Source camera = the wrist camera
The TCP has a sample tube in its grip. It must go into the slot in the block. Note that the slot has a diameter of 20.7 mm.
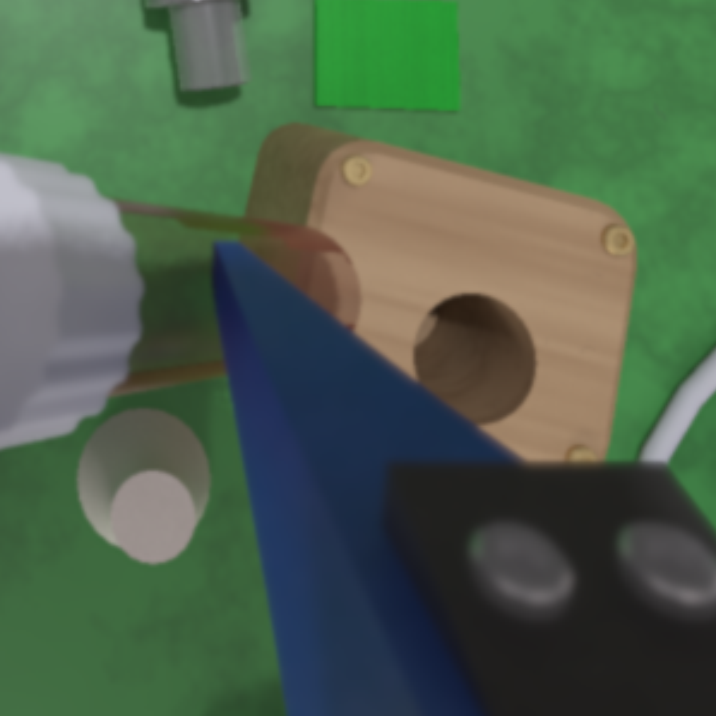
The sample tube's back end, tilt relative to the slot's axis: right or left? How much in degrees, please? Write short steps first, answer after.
Tip at (300,291)
50 mm back along its center line: (156,292)
If it were straight, that would be at (418,398)
The difference has a component of 238.9 px left
At about 8.65 px/mm, that's 238.9 / 8.65 = 27.6 mm
Its back end leans asin(27.6 / 50) = 34° that way, so its tip points right
=> left, 34°
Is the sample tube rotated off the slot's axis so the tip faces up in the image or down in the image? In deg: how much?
down, 10°
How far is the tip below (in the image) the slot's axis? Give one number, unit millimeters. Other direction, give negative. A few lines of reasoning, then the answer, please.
Tip at (300,291), slot at (474,358)
Gap along the axis ≈ 8.0 mm
Pushed straight in, it lands at (287,279)
Its miss has a component of 79.5 px up in the image
Scale that way ≈ 6.33 px/mm
Offset = 79.5 / 6.33 = 12.6 mm
=> -12.6
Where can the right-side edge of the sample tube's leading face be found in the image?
(356,290)
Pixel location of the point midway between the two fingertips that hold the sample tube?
(62,262)
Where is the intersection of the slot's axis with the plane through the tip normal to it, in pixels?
(496,373)
